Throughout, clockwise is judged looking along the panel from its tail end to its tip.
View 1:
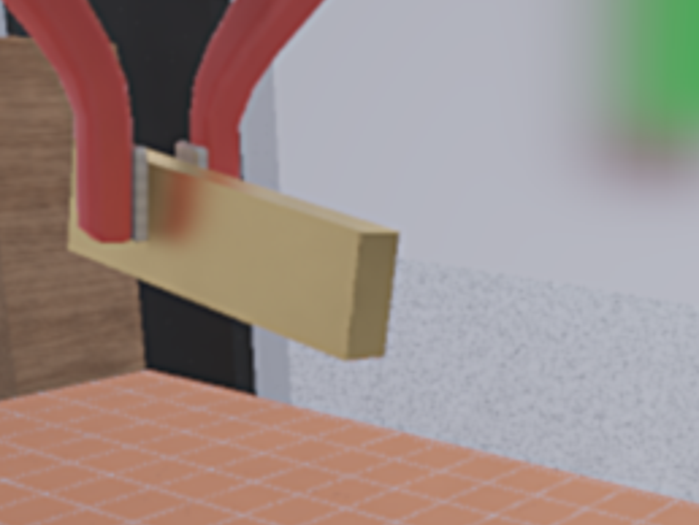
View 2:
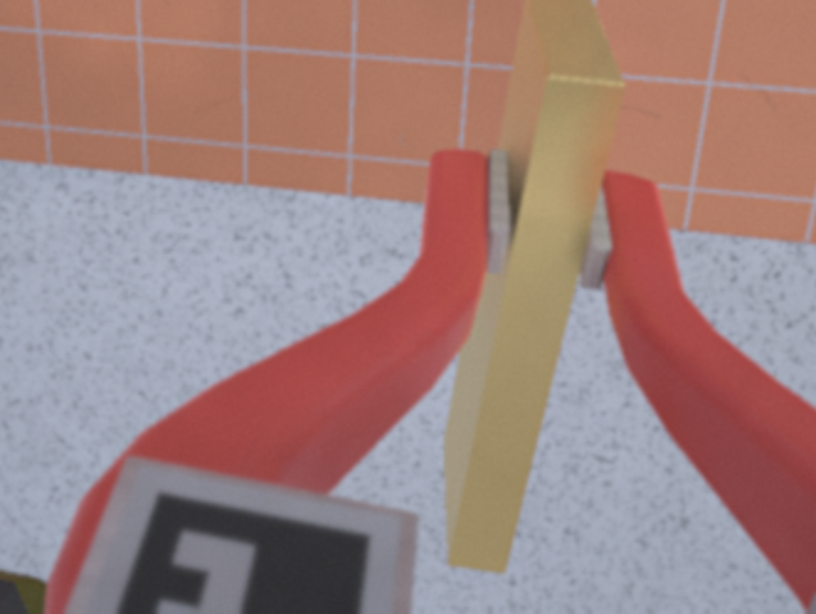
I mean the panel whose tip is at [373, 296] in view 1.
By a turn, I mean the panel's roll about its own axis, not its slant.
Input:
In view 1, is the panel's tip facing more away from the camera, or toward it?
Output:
Toward
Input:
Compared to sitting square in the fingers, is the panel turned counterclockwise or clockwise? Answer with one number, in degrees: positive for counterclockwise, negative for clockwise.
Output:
4
